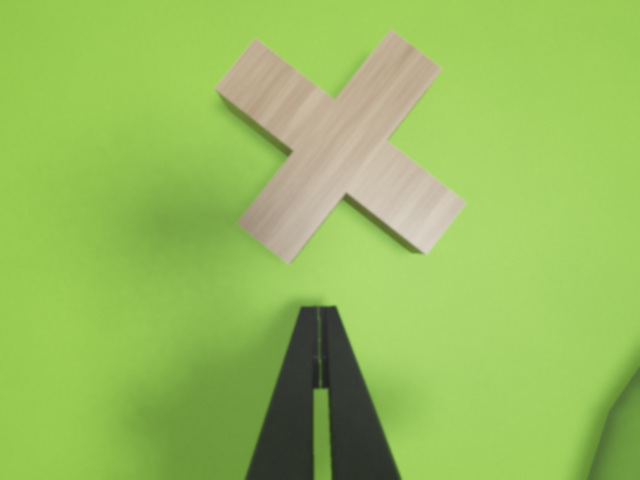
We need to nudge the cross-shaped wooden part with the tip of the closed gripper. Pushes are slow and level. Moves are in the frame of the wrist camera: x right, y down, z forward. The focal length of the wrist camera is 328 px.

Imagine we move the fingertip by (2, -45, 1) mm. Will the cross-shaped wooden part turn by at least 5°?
Yes.

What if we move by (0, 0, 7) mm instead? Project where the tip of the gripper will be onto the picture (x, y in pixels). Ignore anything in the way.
(319, 316)
